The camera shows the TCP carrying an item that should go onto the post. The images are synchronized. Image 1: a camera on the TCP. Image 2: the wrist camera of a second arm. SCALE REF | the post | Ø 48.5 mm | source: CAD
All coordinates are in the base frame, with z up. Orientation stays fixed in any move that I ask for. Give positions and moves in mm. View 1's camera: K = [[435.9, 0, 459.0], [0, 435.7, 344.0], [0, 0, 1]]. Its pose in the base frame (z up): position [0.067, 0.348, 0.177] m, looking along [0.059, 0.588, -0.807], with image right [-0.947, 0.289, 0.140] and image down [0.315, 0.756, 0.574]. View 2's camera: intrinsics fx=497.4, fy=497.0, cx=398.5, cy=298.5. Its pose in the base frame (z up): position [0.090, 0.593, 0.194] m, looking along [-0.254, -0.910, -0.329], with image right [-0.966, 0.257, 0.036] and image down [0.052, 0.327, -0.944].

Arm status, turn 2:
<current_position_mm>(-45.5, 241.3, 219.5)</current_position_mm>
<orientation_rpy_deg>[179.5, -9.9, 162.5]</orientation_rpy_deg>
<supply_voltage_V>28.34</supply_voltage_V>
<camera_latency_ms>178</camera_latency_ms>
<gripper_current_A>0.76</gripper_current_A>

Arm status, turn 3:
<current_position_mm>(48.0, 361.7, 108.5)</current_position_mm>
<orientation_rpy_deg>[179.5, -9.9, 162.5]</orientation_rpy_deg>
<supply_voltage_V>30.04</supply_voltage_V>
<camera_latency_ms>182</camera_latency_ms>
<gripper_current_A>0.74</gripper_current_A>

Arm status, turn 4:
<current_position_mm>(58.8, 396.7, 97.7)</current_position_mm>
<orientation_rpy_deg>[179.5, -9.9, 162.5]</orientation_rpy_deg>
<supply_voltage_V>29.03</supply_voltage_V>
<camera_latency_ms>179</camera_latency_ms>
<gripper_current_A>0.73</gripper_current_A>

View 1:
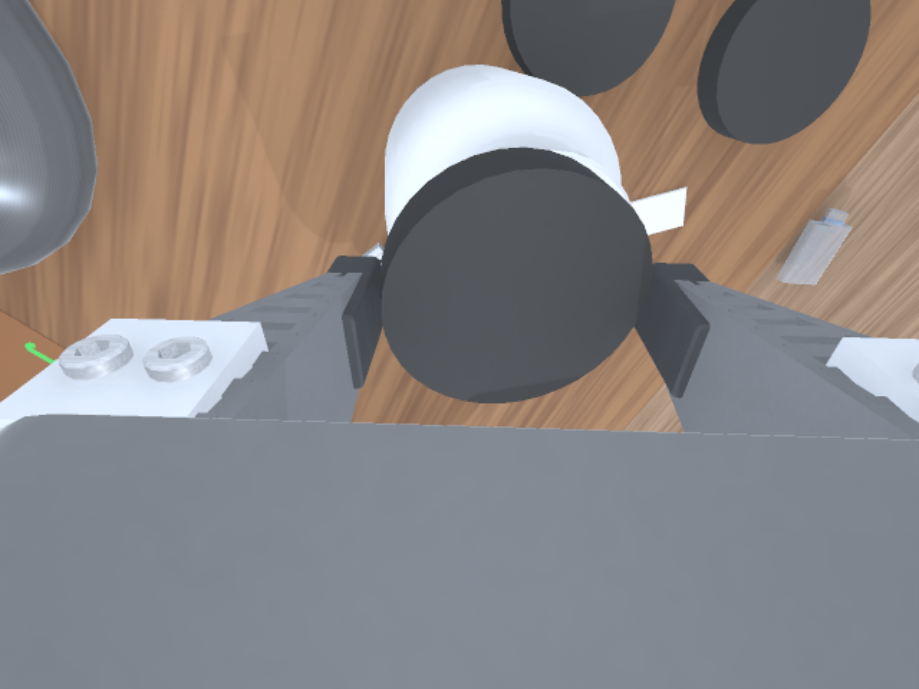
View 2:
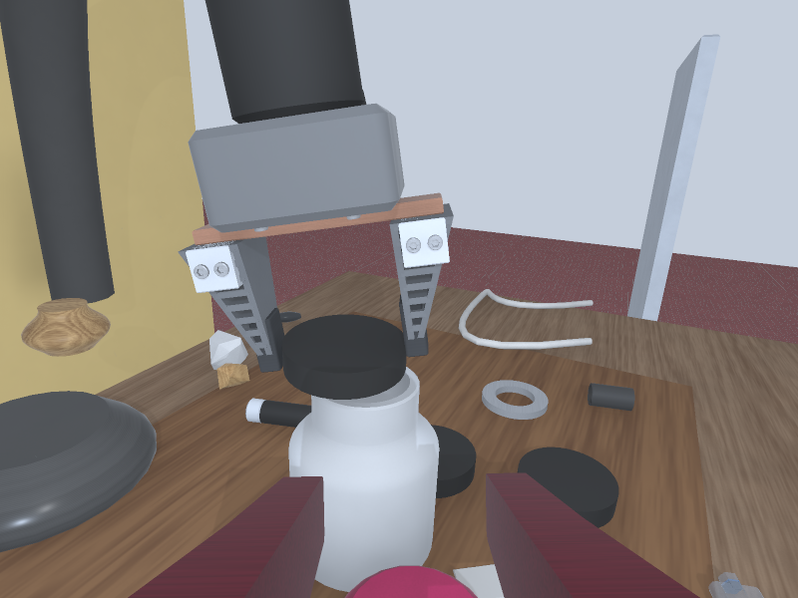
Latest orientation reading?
[179.5, -9.9, 162.5]
